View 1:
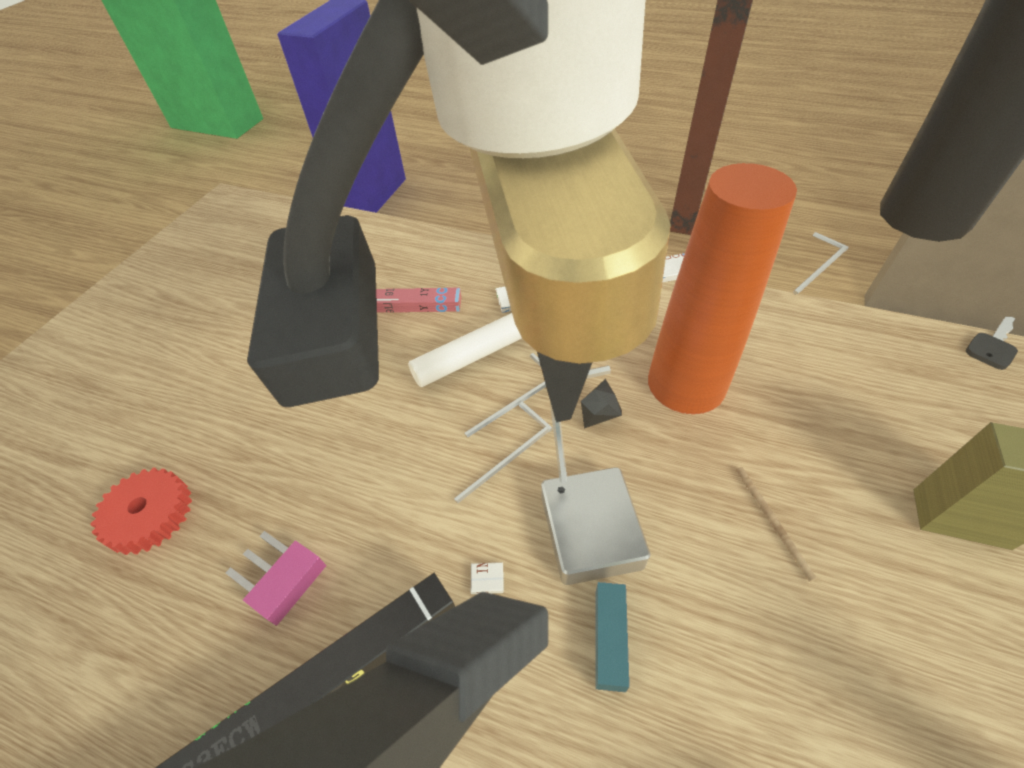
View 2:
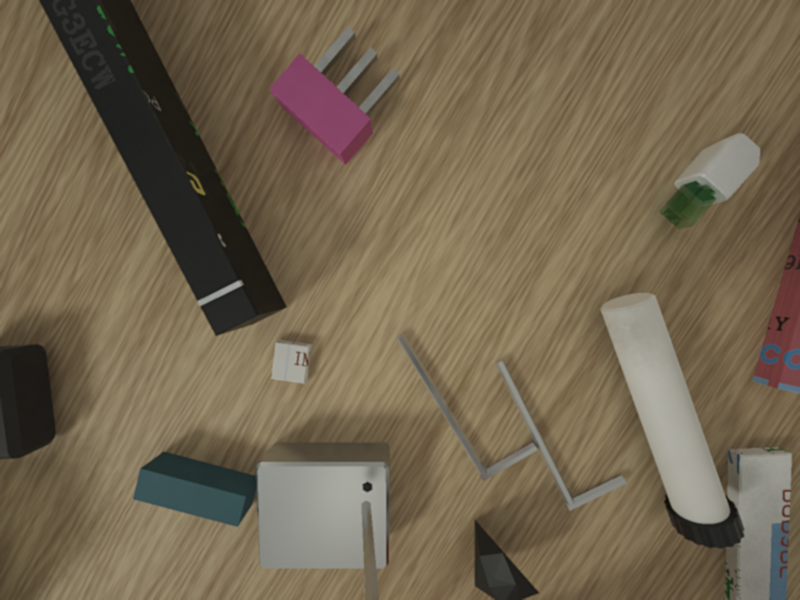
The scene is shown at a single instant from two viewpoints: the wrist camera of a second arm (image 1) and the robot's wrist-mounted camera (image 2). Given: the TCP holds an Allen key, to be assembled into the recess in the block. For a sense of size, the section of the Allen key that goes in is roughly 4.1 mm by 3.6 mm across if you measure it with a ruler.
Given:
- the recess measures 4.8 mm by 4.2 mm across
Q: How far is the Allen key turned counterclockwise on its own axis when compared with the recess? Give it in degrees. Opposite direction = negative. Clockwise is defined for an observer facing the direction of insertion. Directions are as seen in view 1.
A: 0

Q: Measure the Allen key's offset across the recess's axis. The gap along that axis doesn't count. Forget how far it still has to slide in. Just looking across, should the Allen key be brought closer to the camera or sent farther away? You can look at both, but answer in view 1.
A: closer

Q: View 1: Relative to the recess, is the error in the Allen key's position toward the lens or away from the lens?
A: Away from the lens

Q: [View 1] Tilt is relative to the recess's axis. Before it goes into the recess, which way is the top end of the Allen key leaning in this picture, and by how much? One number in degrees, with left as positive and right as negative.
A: 6°

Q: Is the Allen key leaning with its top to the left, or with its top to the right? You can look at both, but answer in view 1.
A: Top to the left

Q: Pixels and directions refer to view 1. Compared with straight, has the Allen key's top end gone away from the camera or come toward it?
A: Away

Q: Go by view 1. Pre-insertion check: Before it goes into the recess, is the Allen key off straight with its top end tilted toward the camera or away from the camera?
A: Its top end is tilted 7° away from the camera.

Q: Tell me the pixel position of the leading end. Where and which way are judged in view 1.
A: (563, 480)

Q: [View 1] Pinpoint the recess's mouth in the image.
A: (561, 490)

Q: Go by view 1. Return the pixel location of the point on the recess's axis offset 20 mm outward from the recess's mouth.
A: (562, 472)

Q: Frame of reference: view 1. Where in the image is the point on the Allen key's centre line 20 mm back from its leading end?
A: (560, 458)

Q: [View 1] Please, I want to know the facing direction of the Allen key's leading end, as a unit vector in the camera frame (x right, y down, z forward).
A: [0.14, 0.71, 0.69]

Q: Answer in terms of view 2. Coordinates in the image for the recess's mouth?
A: (367, 487)

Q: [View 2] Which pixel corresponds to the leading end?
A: (365, 505)

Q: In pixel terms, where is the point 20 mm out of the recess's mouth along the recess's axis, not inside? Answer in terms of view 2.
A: (361, 522)

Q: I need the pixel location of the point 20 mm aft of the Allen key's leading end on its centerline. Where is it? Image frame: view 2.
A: (368, 543)

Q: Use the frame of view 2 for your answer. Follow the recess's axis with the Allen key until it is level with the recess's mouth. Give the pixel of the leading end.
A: (368, 489)

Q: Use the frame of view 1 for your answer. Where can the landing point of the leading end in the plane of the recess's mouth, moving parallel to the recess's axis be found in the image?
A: (562, 489)
